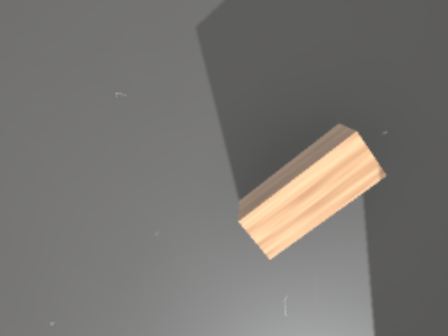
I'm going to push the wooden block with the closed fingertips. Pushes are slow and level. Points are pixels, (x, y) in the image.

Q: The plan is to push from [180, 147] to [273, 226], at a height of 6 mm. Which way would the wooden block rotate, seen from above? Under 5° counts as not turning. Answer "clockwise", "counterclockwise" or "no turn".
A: counterclockwise
